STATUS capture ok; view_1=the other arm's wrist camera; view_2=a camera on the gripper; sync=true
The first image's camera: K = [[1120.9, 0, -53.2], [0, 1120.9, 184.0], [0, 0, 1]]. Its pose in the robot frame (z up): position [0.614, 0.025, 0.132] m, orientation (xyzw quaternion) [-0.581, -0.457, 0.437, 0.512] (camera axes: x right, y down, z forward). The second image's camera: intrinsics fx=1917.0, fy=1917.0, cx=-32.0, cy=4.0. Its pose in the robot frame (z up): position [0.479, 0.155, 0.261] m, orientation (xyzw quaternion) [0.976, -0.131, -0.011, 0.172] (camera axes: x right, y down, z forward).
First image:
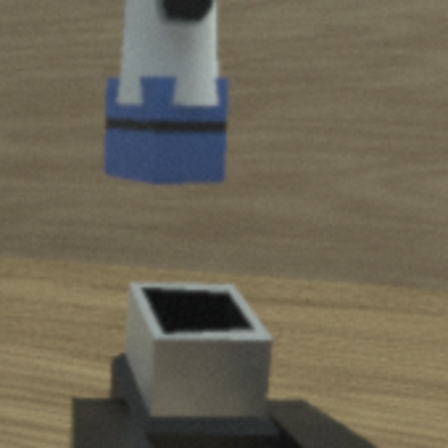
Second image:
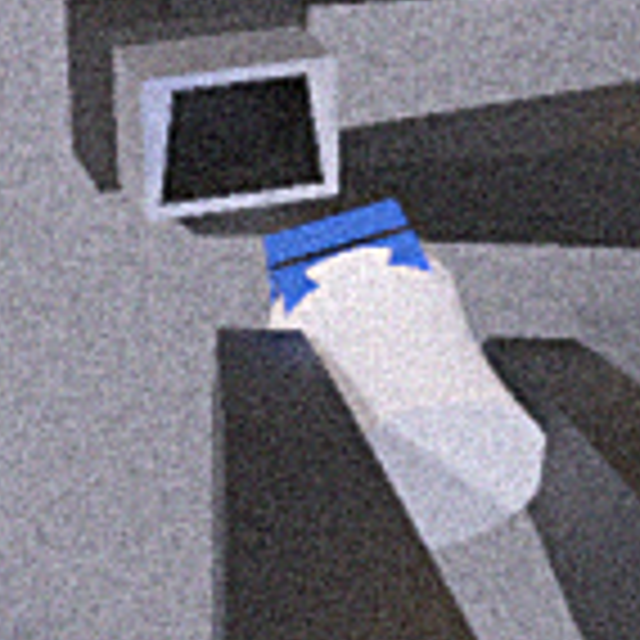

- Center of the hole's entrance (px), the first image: (196, 309)
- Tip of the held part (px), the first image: (164, 179)
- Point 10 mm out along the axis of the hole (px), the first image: (202, 231)
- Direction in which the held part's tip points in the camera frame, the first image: [-0.02, 1.00, 0.08]
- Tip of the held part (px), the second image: (341, 265)
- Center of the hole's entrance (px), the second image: (241, 138)
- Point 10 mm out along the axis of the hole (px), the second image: (279, 178)
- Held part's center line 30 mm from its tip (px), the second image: (425, 449)
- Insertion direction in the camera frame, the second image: [-0.19, -0.28, 0.94]
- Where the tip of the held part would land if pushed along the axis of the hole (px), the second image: (272, 190)
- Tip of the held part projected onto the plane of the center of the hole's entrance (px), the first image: (155, 317)
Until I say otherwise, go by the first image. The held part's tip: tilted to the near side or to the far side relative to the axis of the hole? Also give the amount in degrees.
Near side, 10 degrees
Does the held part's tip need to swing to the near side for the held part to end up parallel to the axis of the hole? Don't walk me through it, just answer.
No
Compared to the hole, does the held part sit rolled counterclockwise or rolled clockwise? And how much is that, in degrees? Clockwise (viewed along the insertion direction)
Counterclockwise, 14 degrees
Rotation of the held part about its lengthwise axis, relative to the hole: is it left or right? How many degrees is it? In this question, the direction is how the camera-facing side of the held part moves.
Right, 14 degrees
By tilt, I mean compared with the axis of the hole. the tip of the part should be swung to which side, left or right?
left
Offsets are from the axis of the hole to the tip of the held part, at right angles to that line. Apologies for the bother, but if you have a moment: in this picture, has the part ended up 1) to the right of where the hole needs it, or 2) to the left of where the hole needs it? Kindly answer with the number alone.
2
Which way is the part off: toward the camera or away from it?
Toward the camera, 3.9 mm.
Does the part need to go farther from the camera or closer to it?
Farther from the camera, by 3.9 mm.
